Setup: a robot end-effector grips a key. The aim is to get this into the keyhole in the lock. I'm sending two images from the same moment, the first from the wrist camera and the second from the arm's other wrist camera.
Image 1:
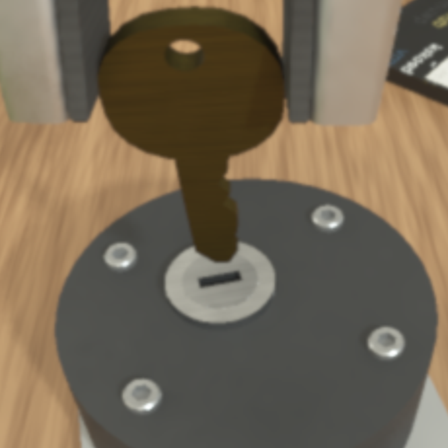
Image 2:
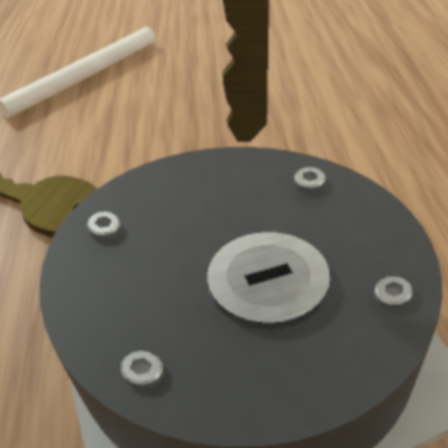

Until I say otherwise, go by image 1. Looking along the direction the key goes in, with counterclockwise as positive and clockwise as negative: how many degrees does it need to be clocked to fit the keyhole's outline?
13.0°
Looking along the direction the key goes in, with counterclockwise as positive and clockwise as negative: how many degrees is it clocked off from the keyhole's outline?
-13.0°
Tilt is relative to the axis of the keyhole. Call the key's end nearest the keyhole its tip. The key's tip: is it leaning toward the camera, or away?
away
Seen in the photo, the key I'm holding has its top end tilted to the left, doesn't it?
Yes
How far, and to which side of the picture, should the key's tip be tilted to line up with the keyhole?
3.2° to the left
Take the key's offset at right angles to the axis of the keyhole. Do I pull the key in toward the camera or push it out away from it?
Push it out away from the camera, 12 mm.
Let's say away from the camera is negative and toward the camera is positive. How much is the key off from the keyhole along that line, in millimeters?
+12 mm
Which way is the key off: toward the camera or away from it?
Toward the camera, 12 mm.
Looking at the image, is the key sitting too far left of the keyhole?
No
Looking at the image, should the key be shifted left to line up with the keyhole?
Yes
